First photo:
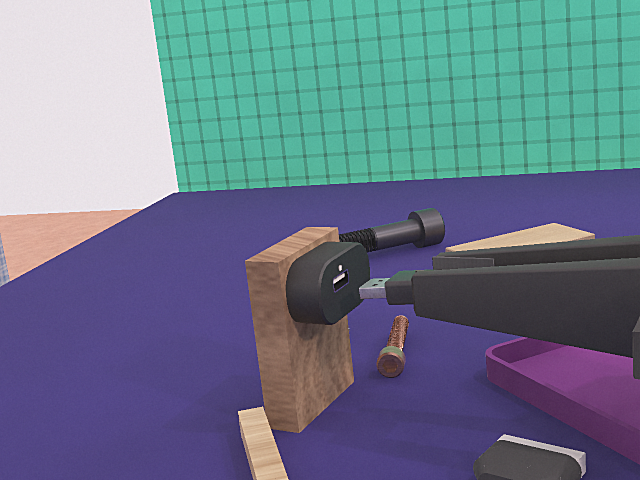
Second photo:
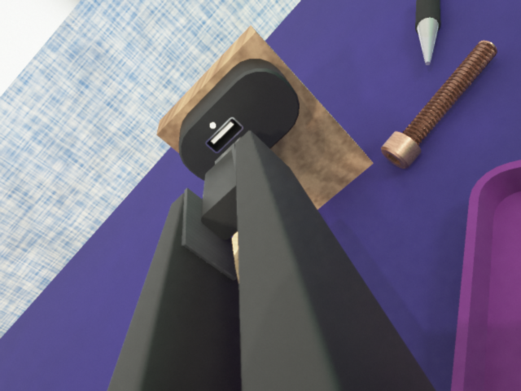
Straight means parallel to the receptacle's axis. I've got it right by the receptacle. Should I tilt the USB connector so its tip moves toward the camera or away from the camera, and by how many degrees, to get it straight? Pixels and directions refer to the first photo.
Tip toward the camera, 1.8°

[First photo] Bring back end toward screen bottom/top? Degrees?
Toward screen bottom, 4.8°

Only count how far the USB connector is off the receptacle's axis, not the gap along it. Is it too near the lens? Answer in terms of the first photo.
No

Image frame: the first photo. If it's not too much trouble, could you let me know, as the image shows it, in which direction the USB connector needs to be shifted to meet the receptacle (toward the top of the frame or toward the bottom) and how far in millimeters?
Toward the top of the frame, 3 mm

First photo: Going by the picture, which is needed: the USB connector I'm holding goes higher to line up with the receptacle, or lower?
higher

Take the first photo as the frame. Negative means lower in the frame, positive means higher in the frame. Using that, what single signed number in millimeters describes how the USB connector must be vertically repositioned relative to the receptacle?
+3 mm
